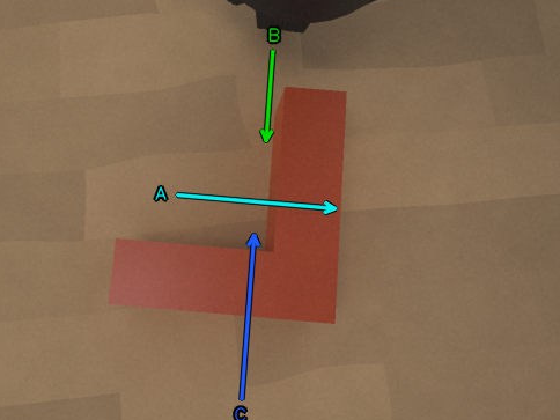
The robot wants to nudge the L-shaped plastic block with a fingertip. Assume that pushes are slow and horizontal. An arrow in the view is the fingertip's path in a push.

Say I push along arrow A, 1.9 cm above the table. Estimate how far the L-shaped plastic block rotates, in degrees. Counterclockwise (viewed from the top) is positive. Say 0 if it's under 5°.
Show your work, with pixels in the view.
The push goes from (177, 195) to (334, 208).
In the view, it goes mostly right.
The center of mass is at (258, 234).
The push's line passes above the center of mass.
Pushing right, above the center of mass, turns it clockwise.
Answer: -16
